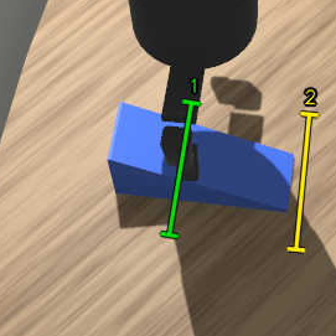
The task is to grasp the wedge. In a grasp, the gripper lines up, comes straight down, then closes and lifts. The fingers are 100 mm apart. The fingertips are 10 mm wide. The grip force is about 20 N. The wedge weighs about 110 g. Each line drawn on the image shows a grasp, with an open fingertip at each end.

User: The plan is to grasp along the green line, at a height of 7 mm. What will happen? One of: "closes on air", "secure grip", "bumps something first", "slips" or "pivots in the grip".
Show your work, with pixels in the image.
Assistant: Open fingertips: (169, 234) and (191, 102)
Way in: clear.
The fingers overlap it by 25 mm from their tips.
Width at the pads: 41 mm
Once gripped, the pads press on it head-on.
Weight: about 110 g
Center of mass: (179, 160), 1 mm horizontally from the middle of where it's gripped
The pads can hold that.
Answer: secure grip
